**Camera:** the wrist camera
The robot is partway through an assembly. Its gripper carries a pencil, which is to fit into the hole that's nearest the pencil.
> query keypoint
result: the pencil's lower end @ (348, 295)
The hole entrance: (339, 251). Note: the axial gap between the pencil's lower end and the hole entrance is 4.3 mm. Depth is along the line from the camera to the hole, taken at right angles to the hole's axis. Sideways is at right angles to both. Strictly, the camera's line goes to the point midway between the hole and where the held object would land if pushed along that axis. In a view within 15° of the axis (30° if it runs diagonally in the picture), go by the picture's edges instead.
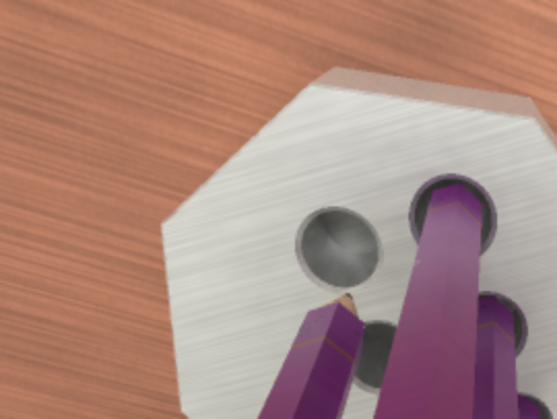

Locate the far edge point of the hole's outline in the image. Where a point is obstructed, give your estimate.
(324, 284)

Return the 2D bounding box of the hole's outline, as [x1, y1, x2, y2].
[300, 212, 378, 289]

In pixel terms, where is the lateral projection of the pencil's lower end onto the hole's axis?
(335, 259)

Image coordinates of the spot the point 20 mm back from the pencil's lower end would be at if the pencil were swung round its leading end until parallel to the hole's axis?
(328, 341)

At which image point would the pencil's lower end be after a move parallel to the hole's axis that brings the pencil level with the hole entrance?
(352, 287)

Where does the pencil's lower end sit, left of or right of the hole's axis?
Right

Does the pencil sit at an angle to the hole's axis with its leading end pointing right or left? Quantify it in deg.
1° left

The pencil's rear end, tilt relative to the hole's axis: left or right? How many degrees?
1° right

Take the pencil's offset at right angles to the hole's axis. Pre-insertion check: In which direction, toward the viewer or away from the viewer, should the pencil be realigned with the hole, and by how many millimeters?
Toward the viewer, 4.5 mm

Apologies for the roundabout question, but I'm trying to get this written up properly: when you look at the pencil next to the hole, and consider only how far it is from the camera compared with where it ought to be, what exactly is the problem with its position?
It's too far from the camera
